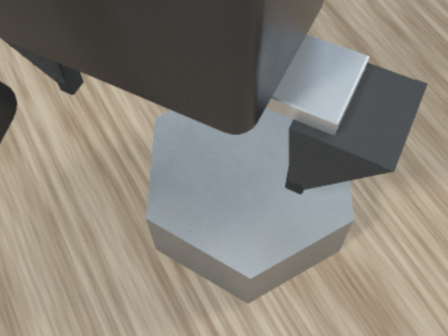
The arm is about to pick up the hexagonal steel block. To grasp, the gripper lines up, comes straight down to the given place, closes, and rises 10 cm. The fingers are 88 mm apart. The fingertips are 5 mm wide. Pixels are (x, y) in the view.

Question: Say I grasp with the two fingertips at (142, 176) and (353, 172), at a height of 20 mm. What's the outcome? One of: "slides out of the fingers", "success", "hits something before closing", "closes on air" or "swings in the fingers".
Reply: success
